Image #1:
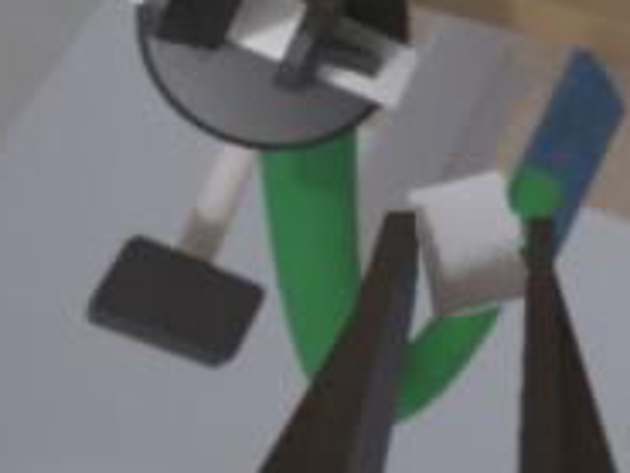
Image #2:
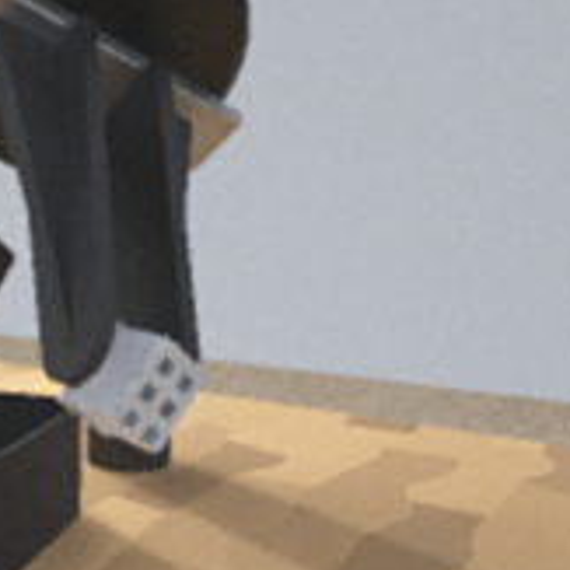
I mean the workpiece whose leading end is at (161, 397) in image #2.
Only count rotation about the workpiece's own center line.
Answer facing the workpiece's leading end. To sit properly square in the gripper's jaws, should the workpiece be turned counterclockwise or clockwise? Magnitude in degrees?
16° counterclockwise
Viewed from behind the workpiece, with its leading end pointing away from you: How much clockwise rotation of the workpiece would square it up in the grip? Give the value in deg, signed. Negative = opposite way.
+16
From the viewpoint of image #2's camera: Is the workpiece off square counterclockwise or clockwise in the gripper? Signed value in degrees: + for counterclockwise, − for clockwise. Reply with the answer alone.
-16
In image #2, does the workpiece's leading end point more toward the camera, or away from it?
Toward
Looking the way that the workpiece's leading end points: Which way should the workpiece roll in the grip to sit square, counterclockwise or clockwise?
Clockwise
